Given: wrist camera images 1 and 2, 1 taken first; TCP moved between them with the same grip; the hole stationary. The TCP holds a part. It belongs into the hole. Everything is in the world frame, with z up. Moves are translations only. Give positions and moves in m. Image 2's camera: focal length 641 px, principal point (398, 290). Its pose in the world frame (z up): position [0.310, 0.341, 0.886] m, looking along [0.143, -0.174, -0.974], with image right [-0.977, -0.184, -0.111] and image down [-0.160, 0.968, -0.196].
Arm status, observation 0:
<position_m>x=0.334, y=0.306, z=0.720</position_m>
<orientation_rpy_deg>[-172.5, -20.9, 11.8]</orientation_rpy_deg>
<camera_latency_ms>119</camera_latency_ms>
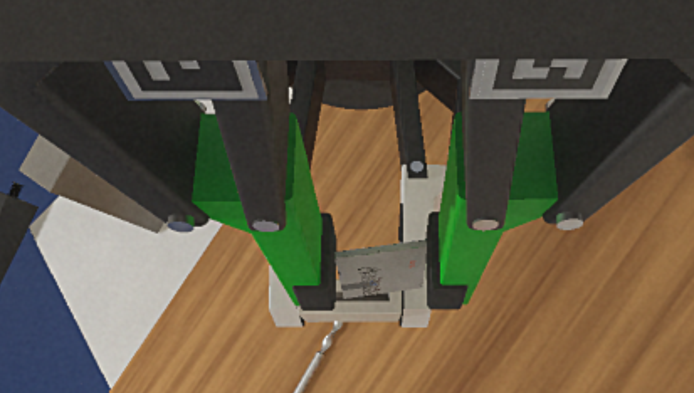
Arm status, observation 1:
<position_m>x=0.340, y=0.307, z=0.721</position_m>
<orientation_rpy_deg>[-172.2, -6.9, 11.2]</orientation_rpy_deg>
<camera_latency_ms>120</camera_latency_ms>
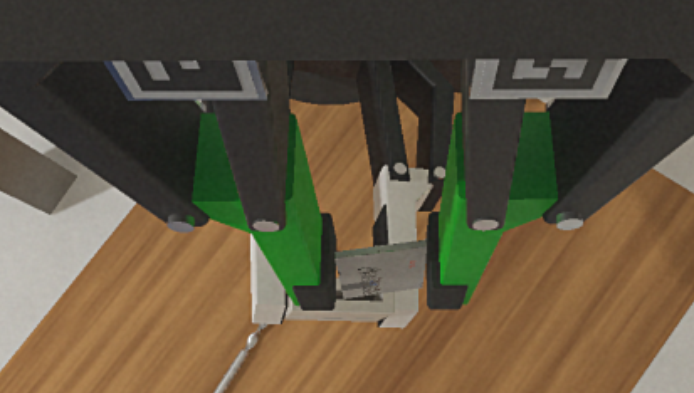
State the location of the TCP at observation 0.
x=0.334, y=0.306, z=0.720

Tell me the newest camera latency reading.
120 ms
